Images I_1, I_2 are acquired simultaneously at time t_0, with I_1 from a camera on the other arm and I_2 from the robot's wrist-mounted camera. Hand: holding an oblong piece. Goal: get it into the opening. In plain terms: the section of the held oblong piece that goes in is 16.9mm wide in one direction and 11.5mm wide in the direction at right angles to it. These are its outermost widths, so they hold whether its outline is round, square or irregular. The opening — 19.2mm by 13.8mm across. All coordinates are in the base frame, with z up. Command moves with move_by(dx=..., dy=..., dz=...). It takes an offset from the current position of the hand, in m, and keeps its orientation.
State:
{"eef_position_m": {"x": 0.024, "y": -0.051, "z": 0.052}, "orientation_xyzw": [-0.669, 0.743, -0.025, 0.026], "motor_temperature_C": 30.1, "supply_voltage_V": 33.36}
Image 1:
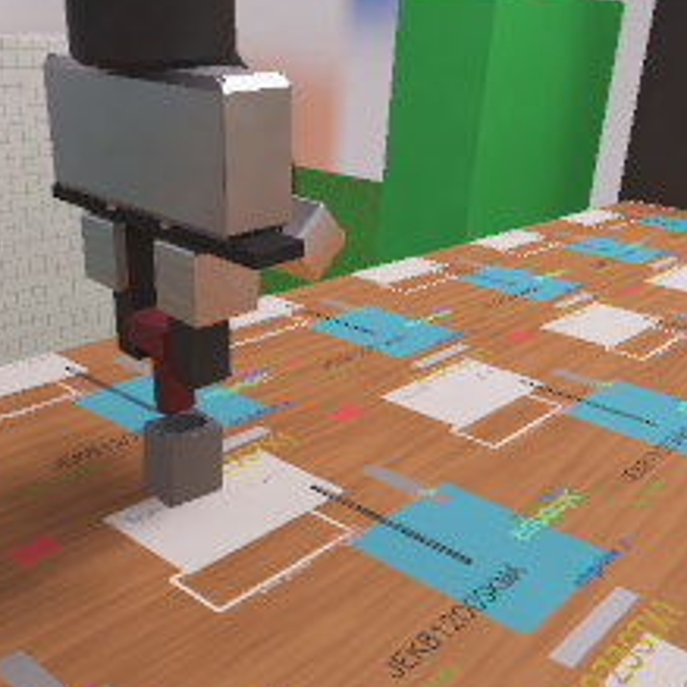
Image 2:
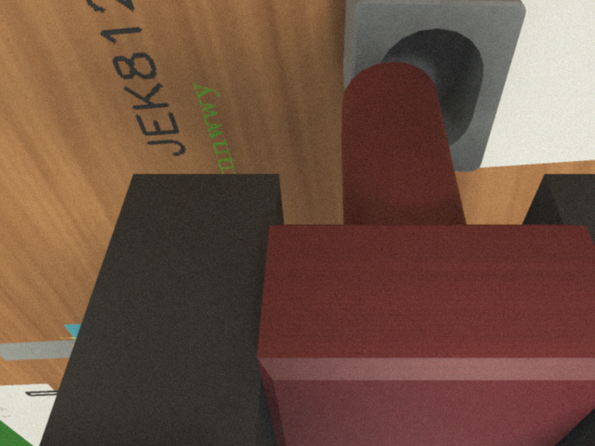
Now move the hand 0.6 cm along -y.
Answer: move_by(dx=0.000, dy=-0.006, dz=0.000)
